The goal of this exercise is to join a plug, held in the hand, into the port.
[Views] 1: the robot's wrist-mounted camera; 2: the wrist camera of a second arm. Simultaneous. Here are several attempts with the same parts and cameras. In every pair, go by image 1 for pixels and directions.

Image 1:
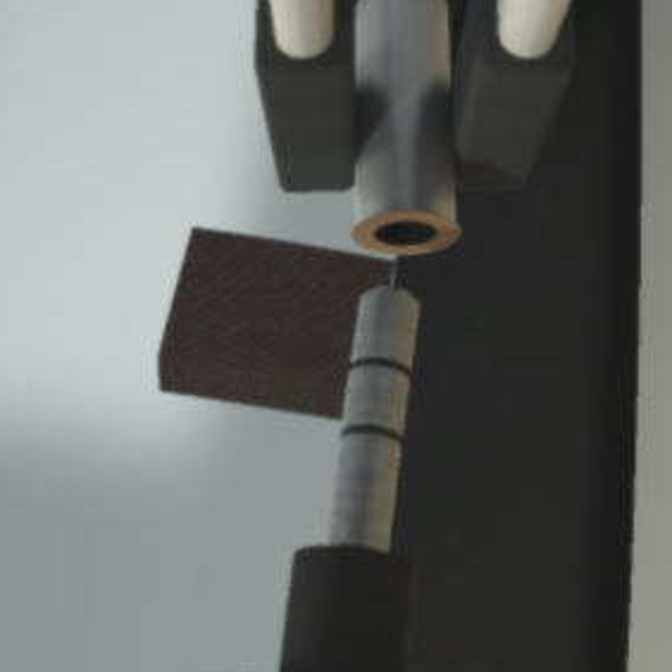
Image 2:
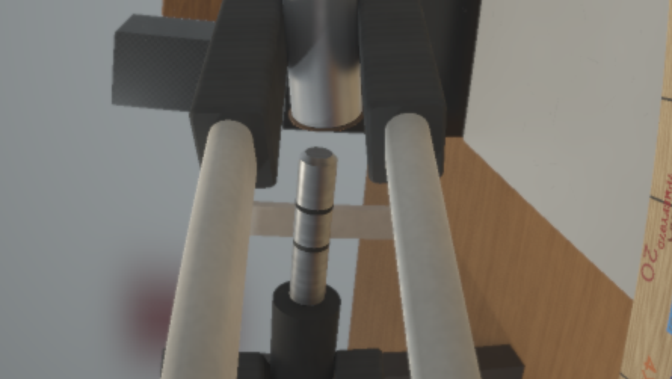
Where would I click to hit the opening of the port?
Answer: (405, 233)
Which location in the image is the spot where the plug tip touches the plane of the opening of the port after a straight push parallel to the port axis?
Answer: (389, 233)

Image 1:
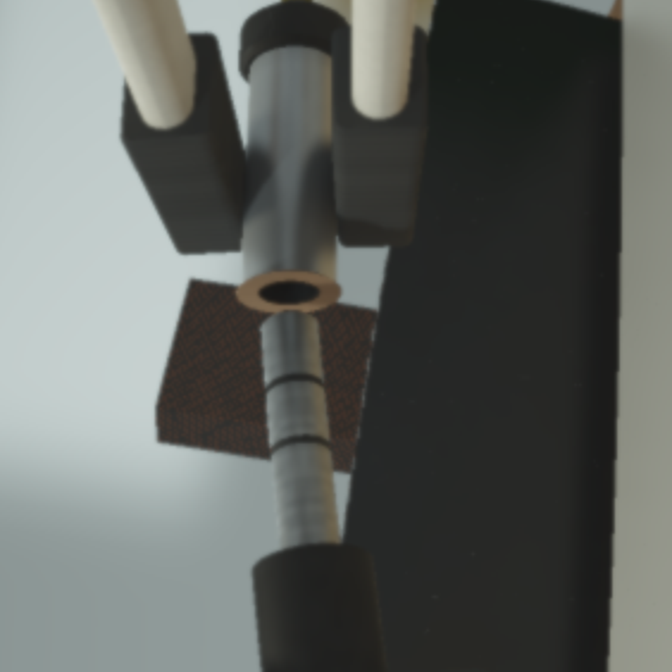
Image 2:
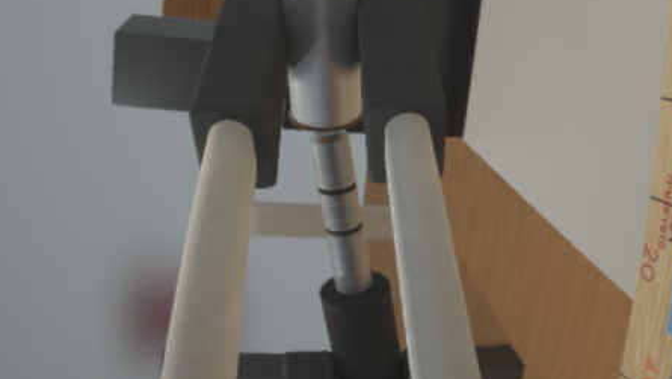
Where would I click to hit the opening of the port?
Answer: (289, 292)
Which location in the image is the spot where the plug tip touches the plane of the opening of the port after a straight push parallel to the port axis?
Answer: (289, 292)

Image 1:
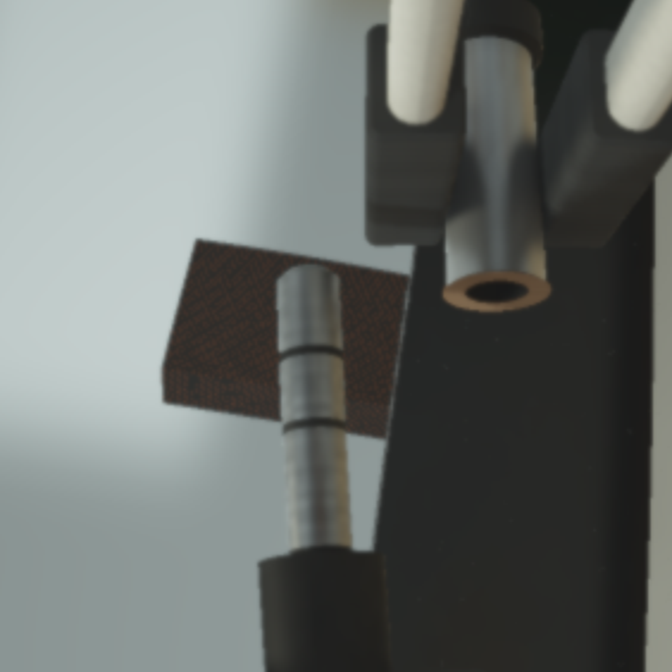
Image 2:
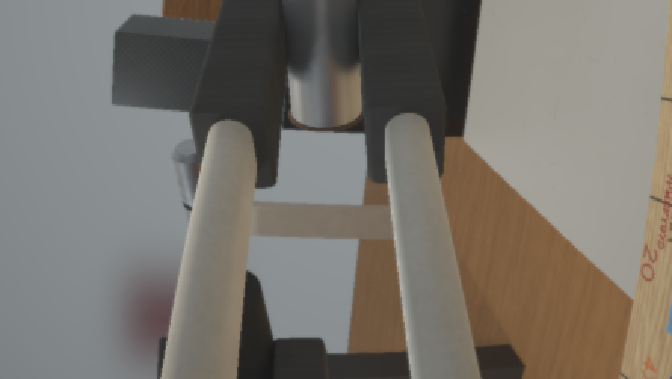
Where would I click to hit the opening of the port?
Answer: (496, 291)
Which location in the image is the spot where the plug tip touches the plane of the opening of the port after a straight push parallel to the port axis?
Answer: (308, 267)

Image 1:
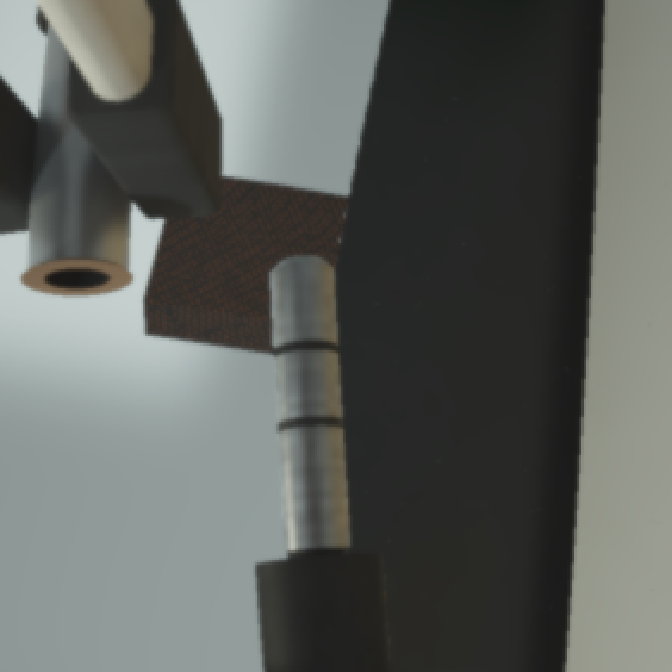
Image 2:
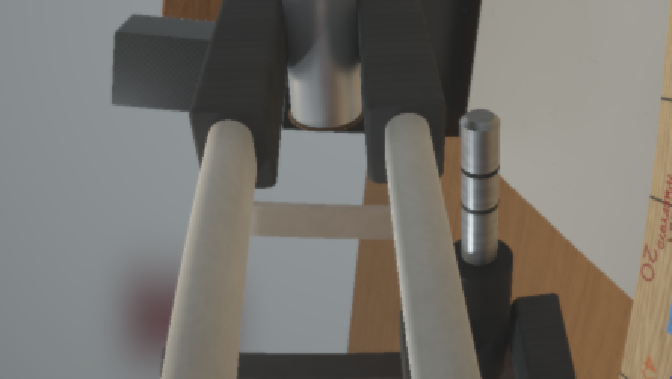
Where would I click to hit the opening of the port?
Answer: (77, 278)
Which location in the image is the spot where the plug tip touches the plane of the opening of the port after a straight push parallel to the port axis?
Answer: (301, 256)

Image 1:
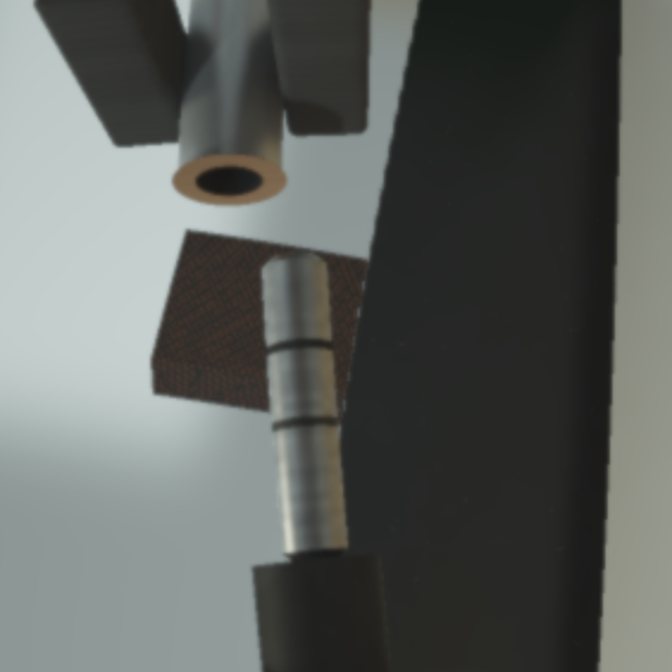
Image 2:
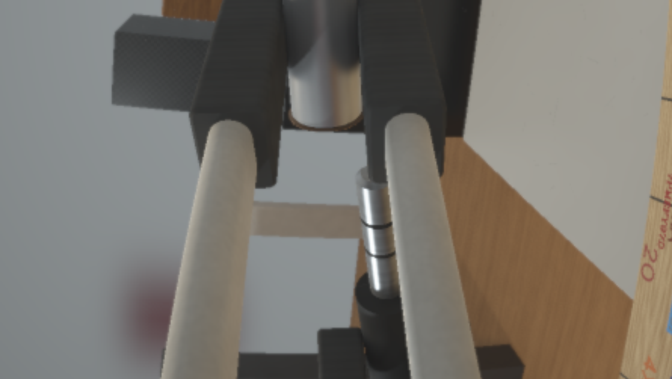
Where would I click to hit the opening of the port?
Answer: (229, 181)
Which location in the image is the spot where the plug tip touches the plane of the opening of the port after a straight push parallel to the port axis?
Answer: (295, 167)

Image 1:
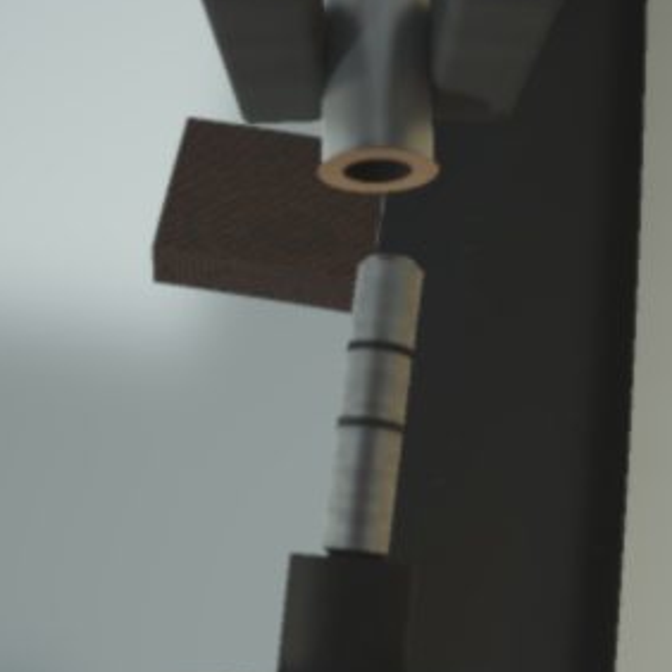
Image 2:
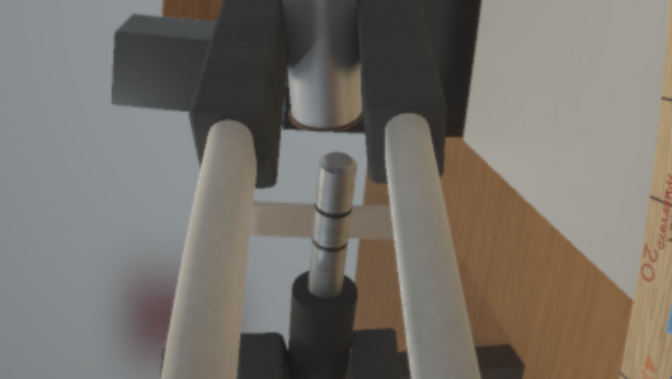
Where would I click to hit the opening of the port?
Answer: (377, 170)
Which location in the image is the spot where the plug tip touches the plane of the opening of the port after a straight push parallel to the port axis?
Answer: (391, 173)
